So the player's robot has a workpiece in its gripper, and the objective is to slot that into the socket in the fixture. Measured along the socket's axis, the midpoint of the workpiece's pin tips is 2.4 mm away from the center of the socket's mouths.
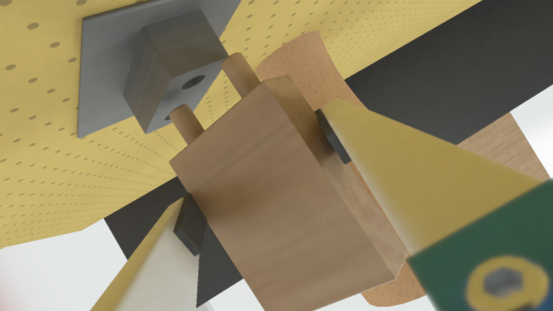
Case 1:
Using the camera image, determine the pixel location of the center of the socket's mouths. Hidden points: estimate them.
(183, 99)

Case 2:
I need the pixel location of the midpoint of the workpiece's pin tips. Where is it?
(202, 85)

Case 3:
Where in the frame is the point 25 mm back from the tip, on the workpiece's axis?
(247, 153)

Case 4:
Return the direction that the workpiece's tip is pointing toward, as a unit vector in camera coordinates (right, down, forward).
[-0.55, -0.83, 0.05]

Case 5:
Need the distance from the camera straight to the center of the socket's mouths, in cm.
14.6 cm

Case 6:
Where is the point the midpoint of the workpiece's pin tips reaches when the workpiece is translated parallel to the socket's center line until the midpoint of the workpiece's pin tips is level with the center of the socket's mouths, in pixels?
(198, 78)

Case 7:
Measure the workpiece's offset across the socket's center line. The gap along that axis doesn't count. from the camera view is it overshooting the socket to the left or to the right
to the right

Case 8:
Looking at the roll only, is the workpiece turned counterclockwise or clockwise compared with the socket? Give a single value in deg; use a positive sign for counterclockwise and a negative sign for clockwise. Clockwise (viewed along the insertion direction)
-26.4

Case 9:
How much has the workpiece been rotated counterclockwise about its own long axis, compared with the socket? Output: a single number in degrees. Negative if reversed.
-26.4

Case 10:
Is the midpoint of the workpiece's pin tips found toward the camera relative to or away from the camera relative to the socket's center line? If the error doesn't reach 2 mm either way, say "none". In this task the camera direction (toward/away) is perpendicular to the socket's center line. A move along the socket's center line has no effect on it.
toward

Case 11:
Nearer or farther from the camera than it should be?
nearer

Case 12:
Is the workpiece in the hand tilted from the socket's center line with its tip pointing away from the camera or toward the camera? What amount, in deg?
0.7 degrees away

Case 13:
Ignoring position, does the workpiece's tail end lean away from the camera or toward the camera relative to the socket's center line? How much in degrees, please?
0.7 degrees toward

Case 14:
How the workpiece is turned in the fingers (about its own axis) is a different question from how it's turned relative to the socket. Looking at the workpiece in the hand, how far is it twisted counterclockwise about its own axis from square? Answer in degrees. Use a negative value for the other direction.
+24.6

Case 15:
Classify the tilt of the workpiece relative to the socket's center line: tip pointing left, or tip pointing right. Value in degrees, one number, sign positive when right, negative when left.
-2.7

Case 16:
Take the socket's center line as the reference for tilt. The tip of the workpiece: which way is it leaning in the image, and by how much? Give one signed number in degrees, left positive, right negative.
2.7°
